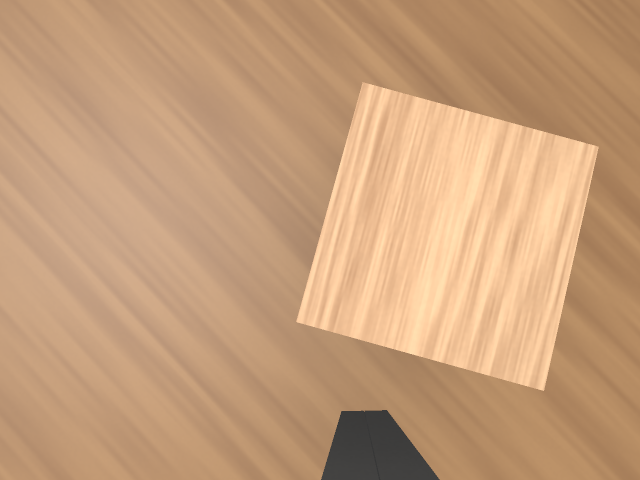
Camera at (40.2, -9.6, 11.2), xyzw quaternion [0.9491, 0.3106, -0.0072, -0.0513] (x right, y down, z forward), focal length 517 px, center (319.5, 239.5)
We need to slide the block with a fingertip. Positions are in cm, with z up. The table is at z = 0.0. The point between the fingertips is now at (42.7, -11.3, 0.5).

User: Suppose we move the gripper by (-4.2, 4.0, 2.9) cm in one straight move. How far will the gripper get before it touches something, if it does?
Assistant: About 1.8 cm
